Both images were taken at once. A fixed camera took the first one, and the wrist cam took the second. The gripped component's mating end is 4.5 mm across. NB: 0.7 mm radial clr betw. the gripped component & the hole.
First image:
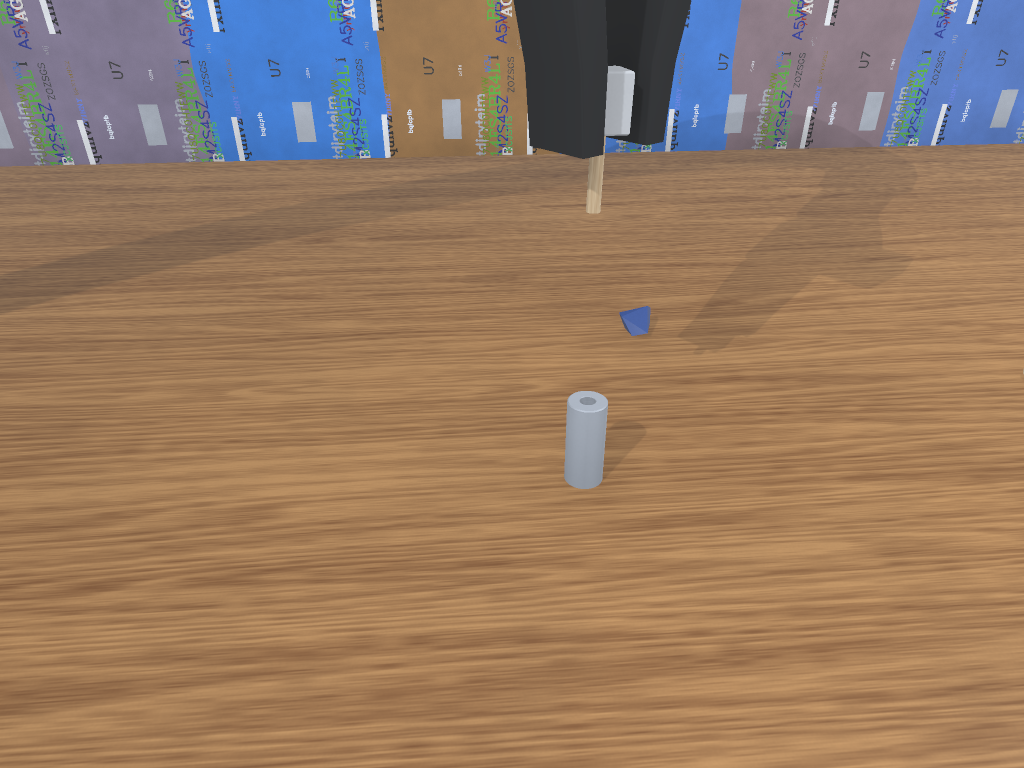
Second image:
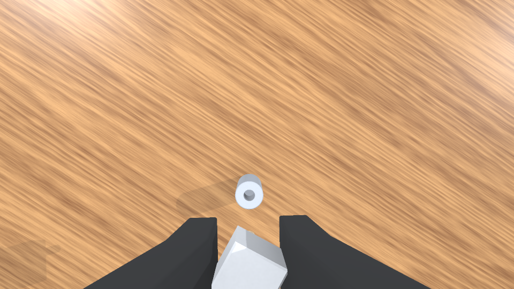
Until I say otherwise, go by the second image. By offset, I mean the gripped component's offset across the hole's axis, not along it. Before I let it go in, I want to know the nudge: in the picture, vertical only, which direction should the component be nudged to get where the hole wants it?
Up
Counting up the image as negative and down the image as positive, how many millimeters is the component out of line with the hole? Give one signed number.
+2.4 mm
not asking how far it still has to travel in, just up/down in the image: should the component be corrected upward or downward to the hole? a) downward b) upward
b
